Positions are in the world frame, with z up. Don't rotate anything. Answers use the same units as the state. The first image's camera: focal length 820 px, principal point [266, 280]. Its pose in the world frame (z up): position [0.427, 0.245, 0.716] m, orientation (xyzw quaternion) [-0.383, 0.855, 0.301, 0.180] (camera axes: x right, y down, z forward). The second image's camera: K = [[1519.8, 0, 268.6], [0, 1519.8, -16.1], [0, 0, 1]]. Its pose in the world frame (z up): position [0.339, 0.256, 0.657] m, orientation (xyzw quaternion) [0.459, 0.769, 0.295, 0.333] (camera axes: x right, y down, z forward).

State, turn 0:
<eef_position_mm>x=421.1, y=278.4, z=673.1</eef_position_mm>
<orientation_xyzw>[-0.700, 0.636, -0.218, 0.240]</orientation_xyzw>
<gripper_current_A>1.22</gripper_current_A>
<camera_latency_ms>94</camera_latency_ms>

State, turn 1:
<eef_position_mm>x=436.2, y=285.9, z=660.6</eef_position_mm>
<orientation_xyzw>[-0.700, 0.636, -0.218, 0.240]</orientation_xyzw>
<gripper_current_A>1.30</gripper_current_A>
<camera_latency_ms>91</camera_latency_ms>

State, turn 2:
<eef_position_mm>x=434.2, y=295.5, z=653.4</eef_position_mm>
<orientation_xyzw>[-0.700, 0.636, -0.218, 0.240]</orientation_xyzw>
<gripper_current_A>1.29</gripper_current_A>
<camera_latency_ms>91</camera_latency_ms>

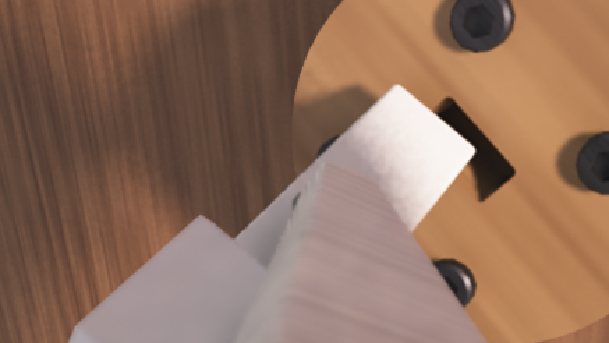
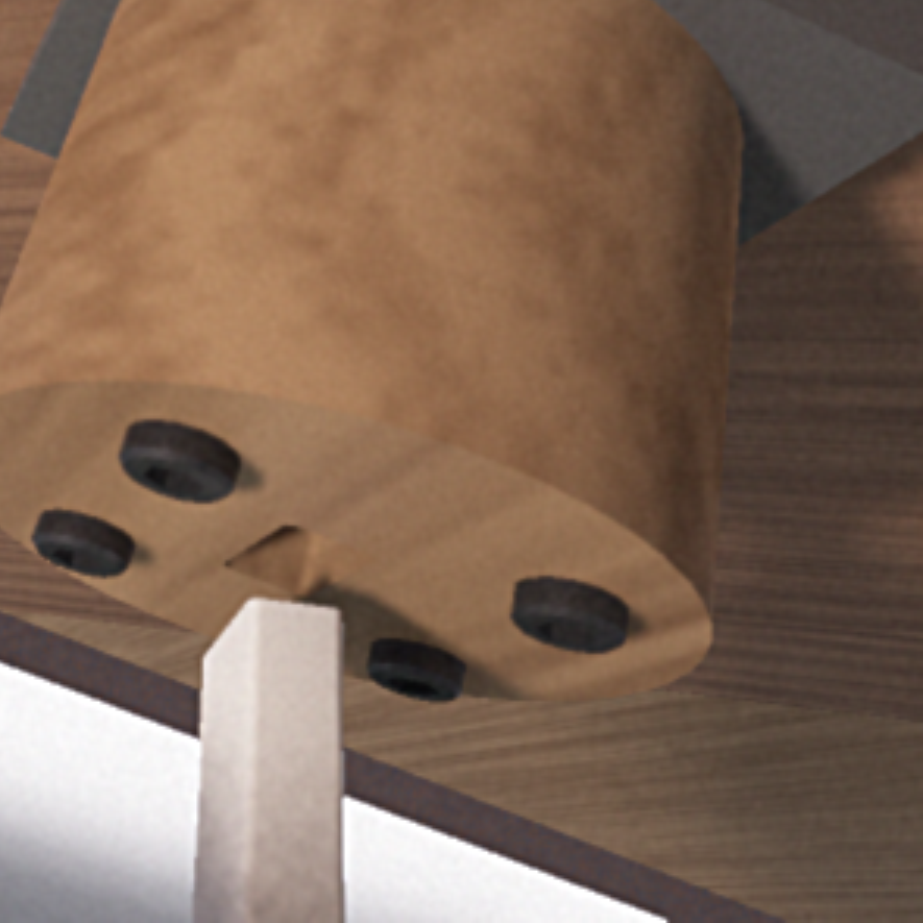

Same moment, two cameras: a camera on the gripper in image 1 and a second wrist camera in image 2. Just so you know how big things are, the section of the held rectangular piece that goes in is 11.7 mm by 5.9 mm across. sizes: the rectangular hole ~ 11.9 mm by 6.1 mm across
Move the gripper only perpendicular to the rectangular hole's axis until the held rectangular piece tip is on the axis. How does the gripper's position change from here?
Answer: x=-4.5, y=-0.9, z=0.0
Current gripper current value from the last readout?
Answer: 1.29 A
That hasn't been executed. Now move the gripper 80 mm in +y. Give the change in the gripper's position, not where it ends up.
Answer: x=0.0, y=80.0, z=0.0
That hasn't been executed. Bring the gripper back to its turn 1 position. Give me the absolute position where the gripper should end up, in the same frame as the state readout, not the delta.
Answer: x=436.2, y=285.9, z=660.6
